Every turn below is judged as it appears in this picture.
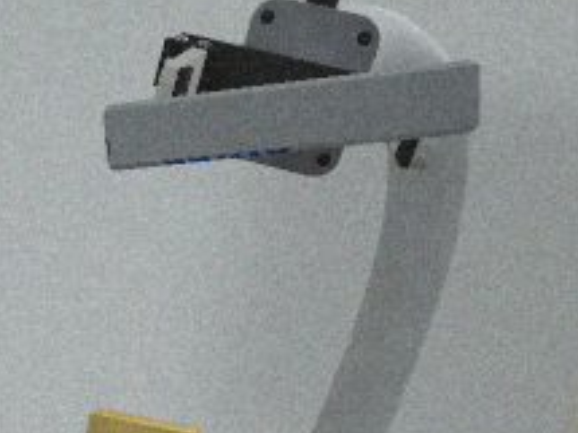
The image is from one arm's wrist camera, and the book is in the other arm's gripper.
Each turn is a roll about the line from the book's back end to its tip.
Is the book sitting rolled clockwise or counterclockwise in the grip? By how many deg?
20° counterclockwise
